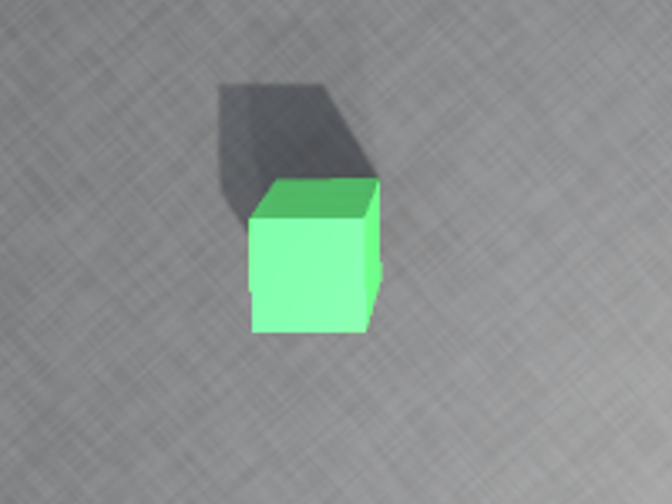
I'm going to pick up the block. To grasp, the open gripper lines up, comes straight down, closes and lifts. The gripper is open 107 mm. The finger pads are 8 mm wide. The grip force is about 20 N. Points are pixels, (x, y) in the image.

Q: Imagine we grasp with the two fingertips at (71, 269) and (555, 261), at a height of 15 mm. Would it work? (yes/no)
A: yes
